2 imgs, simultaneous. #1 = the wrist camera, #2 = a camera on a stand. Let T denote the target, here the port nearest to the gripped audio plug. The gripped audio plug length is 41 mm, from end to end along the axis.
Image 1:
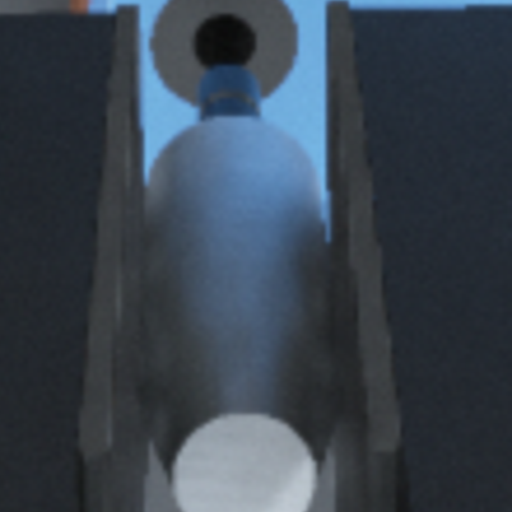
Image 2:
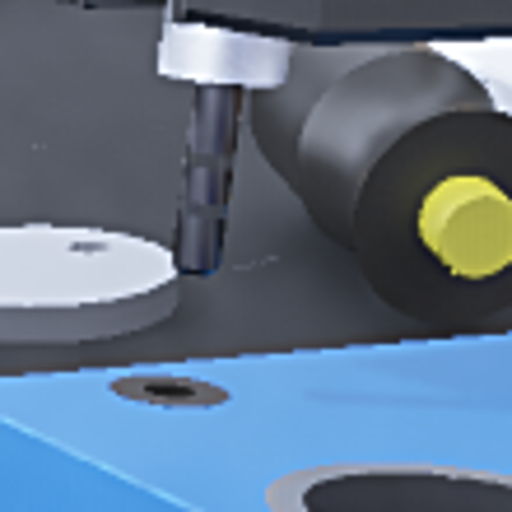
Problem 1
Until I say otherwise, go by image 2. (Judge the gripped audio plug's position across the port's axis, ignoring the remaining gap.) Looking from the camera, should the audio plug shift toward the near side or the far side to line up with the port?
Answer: Near side
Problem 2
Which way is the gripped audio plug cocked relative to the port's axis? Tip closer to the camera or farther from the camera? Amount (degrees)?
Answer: closer, 4.4°
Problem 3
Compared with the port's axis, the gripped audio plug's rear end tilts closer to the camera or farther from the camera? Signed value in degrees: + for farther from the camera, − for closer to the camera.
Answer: 4.4
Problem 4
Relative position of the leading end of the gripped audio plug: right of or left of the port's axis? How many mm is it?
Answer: right, 0.7 mm
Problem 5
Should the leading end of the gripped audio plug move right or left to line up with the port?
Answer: left
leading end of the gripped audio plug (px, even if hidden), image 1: [228, 89]
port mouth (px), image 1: [224, 43]
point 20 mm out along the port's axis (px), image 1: [248, 210]
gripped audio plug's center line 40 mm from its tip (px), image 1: [243, 468]
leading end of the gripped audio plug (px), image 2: [194, 273]
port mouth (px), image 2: [169, 391]
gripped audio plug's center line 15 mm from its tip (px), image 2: [223, 62]
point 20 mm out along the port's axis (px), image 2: [204, 116]
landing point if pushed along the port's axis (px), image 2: [179, 388]
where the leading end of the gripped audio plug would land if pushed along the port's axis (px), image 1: [218, 24]
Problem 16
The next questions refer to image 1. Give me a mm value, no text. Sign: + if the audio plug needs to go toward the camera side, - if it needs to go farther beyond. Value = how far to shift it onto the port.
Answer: -1.3
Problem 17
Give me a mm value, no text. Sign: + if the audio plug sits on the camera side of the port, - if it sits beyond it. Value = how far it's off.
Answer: 1.3
